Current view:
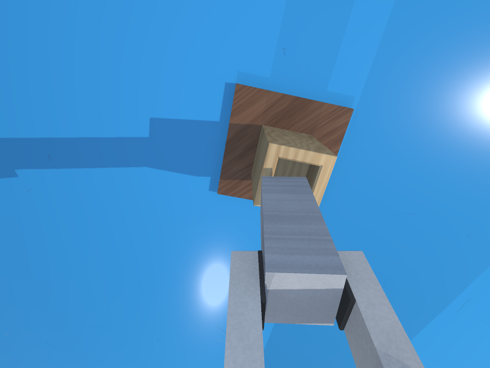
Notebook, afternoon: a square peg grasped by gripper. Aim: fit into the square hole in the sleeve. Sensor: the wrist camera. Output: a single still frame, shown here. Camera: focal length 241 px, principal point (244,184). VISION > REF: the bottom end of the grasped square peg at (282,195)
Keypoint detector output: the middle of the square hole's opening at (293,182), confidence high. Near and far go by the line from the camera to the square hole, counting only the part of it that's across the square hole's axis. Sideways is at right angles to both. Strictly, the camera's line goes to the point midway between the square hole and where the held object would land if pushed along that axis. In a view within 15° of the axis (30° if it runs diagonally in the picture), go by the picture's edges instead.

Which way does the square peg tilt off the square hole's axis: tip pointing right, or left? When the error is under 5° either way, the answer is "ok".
ok
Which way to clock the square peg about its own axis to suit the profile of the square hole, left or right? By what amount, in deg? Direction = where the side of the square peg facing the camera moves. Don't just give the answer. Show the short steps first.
Across its tip, its midline runs from (260,195) to (303,196)
Matched to the square hole, that would run from (261,191) to (302,199)
So it's rolled about 11° left
Answer: right, 11°
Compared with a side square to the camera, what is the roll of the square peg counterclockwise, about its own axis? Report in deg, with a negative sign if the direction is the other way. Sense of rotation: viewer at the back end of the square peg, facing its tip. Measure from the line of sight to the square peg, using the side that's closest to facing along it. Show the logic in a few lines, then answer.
Across its tip, its midline runs from (260,195) to (303,196)
Square to the camera, that would run from (261,199) to (303,192)
So it's rolled about 13° clockwise
Answer: -13
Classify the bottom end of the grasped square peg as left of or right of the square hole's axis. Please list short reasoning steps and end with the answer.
Tip at (282,195), square hole at (293,182)
Gap along the axis ≈ 9.6 mm
Pushed straight in, it lands at (279,187)
Its miss has a component of 15.1 px left
Scale that way ≈ 1.93 px/mm
Offset = 15.1 / 1.93 = 7.8 mm
Answer: left
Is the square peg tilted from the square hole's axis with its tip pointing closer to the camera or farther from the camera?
closer
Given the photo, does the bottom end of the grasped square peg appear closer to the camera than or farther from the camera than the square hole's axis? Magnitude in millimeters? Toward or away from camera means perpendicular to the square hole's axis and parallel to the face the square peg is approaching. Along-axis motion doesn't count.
farther, 0.1 mm
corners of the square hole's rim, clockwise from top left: (278,158), (320,166), (307,204), (268,197)
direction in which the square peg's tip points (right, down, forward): [0.04, -0.46, 0.89]
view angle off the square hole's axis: 25°
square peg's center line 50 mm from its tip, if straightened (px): (305,269)
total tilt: 5°
